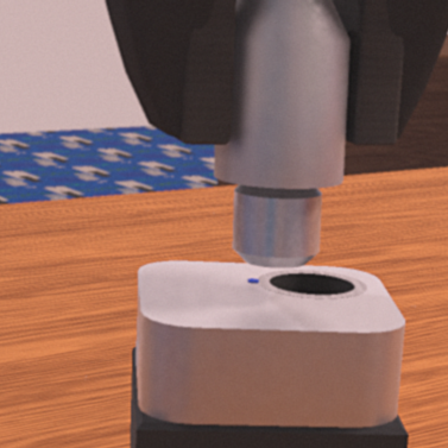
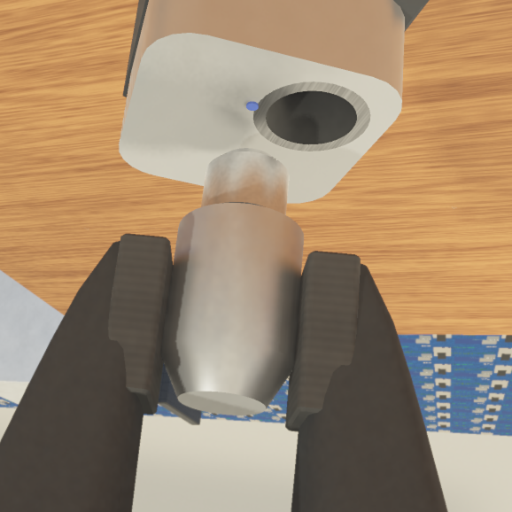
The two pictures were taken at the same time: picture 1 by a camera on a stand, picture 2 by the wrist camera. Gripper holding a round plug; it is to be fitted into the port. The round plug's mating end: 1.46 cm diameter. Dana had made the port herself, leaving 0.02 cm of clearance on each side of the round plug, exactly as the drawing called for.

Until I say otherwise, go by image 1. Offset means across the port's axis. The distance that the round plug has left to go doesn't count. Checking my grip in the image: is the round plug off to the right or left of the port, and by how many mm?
Left, 6 mm
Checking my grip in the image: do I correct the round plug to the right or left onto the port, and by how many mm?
Right, 6 mm
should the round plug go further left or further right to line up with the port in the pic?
further right
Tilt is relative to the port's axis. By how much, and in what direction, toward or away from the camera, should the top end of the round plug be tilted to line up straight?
2° toward the camera
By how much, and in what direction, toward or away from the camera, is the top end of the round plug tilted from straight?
2° away from the camera
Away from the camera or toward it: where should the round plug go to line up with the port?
Away from it
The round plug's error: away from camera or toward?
Toward the camera.
